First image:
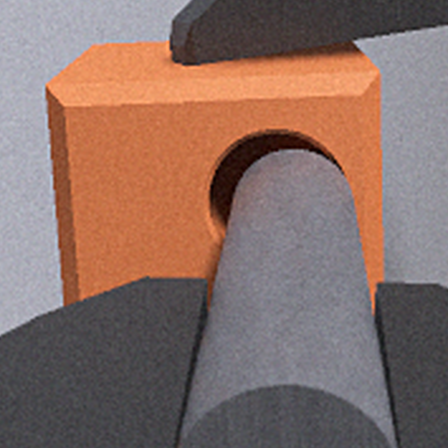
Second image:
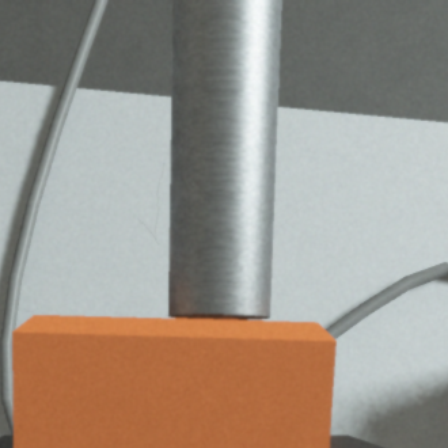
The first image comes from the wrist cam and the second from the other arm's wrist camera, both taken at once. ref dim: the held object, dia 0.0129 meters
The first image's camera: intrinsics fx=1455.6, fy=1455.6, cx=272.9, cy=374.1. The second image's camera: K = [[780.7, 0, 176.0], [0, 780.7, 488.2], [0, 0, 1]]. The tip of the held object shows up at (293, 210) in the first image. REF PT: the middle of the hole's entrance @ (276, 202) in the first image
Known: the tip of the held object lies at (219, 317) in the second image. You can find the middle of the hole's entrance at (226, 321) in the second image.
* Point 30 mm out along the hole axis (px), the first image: (284, 266)
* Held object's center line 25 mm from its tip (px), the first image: (291, 267)
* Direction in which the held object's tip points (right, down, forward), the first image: [0.02, -0.31, 0.95]
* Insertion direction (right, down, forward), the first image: [-0.02, -0.30, 0.95]
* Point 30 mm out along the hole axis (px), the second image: (235, 67)
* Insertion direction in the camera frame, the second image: [-0.03, 0.98, 0.20]
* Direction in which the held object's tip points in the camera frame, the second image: [-0.02, 0.99, 0.16]
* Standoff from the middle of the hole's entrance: 0.4 mm
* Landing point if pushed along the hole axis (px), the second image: (218, 320)
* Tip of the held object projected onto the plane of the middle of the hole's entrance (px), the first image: (293, 209)
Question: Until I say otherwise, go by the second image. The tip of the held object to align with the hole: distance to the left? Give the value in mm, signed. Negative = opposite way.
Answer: -0.9
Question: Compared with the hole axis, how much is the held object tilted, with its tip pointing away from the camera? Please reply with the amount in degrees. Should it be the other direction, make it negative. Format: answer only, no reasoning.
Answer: -2
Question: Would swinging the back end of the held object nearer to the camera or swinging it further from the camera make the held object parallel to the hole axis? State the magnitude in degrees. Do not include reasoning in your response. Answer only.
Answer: 2° nearer
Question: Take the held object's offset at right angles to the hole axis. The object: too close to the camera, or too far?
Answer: Too close
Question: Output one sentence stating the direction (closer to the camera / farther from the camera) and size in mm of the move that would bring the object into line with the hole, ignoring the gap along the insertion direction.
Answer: Move it 1.7 mm farther from the camera.
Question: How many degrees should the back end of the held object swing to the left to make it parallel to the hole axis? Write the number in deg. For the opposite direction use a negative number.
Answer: -1
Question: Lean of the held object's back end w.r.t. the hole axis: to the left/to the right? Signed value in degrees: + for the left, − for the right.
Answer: 1
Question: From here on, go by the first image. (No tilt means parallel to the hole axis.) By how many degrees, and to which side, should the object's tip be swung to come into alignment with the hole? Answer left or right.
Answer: 2 degrees, left
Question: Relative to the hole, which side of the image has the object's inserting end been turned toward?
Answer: Right
